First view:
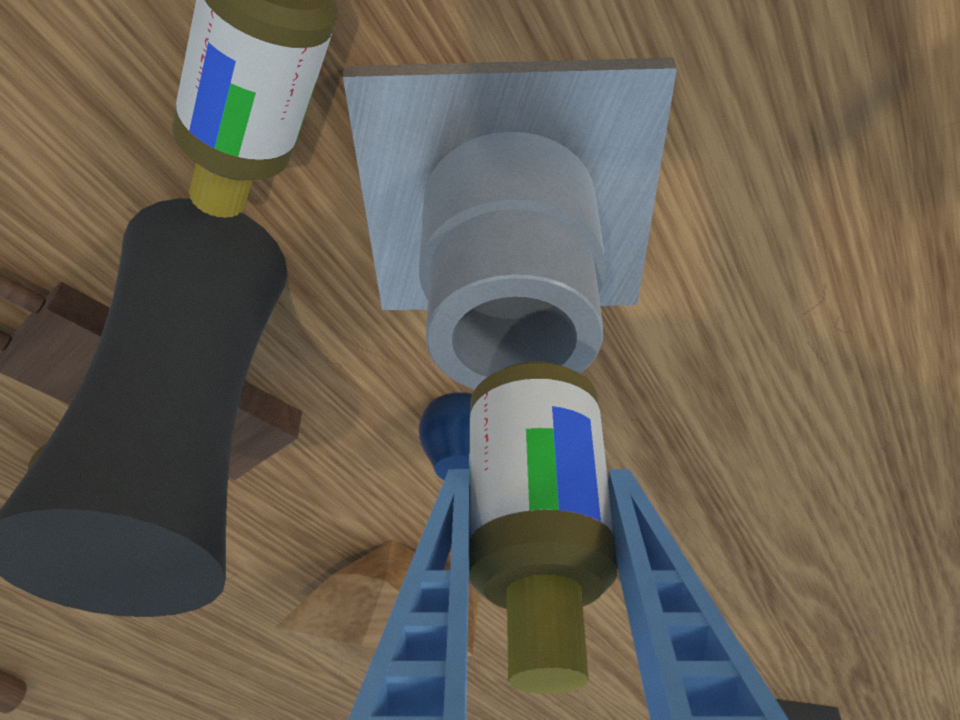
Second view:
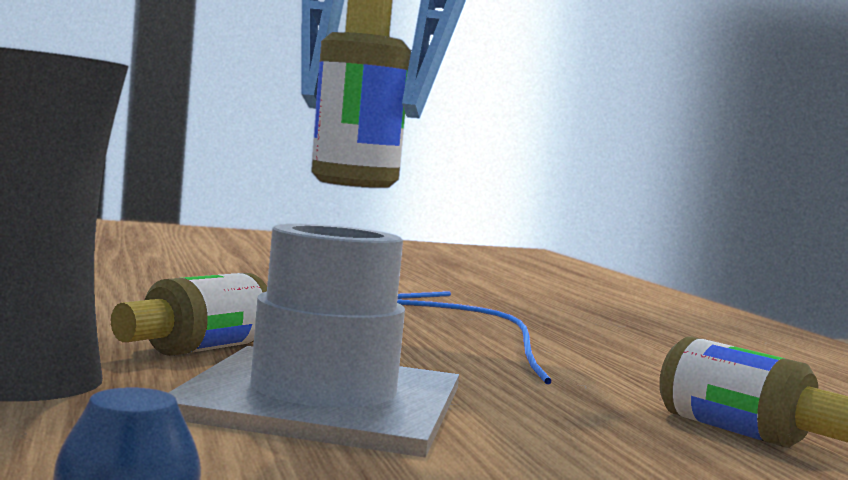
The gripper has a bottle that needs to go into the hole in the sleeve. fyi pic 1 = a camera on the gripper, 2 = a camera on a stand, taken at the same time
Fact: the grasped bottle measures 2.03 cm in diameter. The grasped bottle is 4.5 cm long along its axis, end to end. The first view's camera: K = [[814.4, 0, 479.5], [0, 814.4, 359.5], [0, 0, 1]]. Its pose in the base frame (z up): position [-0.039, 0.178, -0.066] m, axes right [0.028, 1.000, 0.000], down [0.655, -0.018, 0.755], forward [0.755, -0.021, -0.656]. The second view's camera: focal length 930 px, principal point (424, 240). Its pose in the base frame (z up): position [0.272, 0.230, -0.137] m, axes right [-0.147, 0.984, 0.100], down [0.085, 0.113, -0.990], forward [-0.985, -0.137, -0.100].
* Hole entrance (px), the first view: (514, 341)
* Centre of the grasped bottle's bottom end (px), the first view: (533, 393)
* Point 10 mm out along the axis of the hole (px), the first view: (516, 387)
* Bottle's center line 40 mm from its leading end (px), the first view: (546, 639)
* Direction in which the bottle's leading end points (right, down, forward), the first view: [0.00, -0.77, 0.63]
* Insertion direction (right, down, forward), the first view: [0.00, -0.75, 0.66]
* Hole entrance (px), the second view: (338, 231)
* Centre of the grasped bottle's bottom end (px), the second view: (354, 184)
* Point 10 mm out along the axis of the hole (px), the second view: (342, 188)
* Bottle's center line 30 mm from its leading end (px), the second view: (365, 51)
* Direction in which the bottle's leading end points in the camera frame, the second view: [-0.09, 0.99, 0.13]
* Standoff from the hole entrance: 11 mm
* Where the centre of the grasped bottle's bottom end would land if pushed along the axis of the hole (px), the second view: (349, 233)
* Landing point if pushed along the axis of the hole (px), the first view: (530, 341)

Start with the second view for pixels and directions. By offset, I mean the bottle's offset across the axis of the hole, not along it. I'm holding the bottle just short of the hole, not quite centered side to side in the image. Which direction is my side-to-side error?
Rightward.

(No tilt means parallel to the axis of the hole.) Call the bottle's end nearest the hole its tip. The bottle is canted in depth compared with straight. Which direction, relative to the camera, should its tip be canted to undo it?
Toward the camera

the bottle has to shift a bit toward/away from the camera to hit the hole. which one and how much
away, 1 mm
